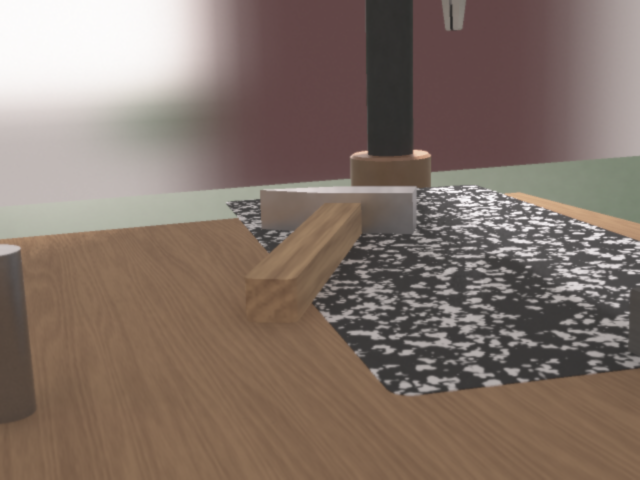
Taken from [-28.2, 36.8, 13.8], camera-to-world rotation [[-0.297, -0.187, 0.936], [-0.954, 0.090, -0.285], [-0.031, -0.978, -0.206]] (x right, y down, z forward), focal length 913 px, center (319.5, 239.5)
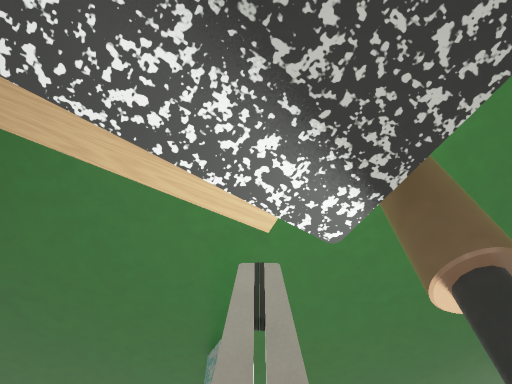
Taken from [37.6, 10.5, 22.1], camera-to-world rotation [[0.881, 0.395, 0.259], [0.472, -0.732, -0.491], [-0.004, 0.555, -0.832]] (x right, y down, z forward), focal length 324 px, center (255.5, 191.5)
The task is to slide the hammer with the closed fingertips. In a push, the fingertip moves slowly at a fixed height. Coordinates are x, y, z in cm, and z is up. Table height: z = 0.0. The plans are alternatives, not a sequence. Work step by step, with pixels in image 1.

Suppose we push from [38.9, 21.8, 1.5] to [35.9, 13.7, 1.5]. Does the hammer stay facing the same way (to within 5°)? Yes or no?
Center of mass: [348, 213]
Path: [251, 215] to [364, 213]
Looking along the push, its line passes 0.2 cm left of the center of mass.
That leaves almost no lever to turn it.
Answer: Yes

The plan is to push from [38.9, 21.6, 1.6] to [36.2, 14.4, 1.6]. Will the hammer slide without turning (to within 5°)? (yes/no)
Center of mass: [348, 213]
Path: [252, 214] to [354, 212]
Looking along the push, its line passes 0.2 cm left of the center of mass.
That leaves almost no lever to turn it.
Answer: yes

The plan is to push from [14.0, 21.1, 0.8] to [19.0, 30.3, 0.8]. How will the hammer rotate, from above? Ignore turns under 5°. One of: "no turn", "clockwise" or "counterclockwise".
Center of mass: [348, 213]
Path: [375, 305] to [179, 301]
Looking along the push, its line passes 22.3 cm left of the center of mass.
Pushing on the left turns it clockwise.
Answer: clockwise

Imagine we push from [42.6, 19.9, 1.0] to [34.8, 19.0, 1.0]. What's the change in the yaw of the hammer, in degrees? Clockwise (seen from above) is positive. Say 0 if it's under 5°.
Center of mass: [348, 213]
Path: [264, 212] to [300, 228]
Looking along the push, its line passes 4.2 cm right of the center of mass.
Pushing on the right turns it counterclockwise.
Answer: -48

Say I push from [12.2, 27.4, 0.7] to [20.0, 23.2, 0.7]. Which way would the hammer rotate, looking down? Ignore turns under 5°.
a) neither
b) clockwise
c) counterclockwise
Center of mass: [348, 213]
Path: [263, 332] to [302, 284]
Looking along the push, its line passes 0.3 cm right of the center of mass.
That leaves almost no lever to turn it.
Answer: a
